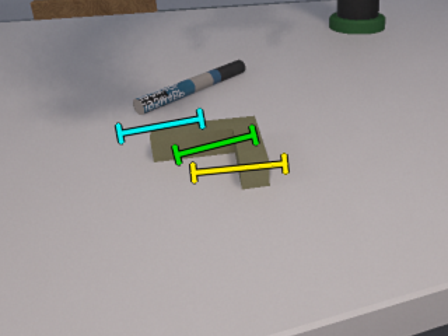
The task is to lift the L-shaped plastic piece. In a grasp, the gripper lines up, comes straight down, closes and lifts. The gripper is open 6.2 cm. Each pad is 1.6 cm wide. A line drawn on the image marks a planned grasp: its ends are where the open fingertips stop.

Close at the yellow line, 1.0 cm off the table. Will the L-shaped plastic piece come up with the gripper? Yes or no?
Yes
